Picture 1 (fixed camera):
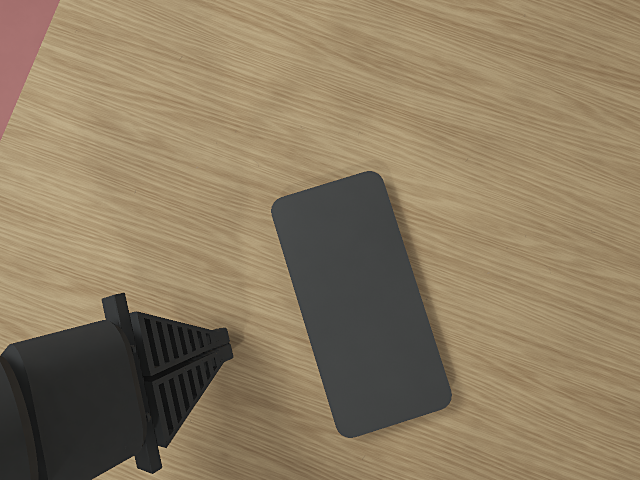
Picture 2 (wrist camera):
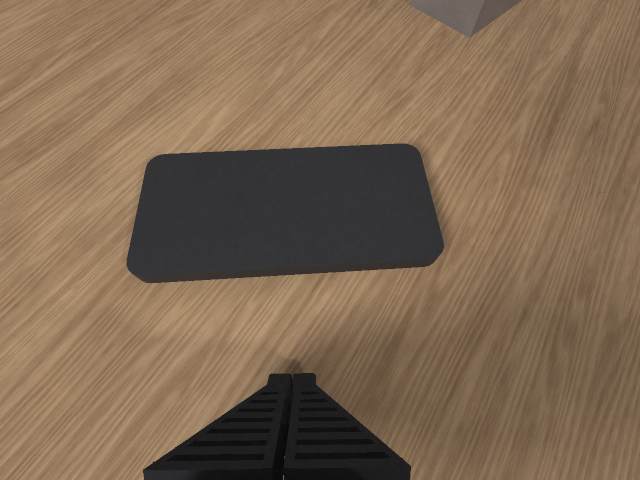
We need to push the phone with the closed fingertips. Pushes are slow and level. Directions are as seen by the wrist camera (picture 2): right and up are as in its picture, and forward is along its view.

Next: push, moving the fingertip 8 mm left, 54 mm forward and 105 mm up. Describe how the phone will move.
It slides along with almost no turn.

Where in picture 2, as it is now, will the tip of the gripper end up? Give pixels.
[285, 172]

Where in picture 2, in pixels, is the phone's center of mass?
[287, 207]

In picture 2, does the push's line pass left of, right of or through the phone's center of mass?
Through it

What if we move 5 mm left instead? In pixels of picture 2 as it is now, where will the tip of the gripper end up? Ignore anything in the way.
[281, 386]

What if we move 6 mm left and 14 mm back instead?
[275, 400]
